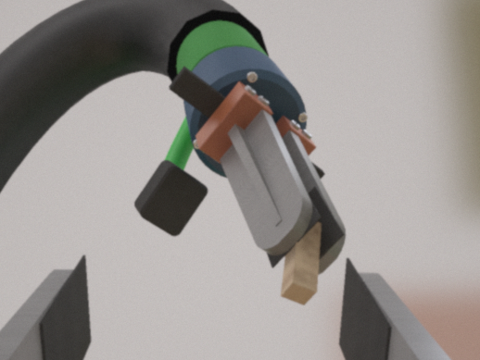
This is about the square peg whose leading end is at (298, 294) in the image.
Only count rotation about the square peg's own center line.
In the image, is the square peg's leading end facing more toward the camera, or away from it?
Toward

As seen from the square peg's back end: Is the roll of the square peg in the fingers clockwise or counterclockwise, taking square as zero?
Clockwise

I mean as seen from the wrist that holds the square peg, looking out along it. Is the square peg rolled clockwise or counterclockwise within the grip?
Clockwise

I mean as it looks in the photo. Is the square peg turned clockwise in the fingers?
No

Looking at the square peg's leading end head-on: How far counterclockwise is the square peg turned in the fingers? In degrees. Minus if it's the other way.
18
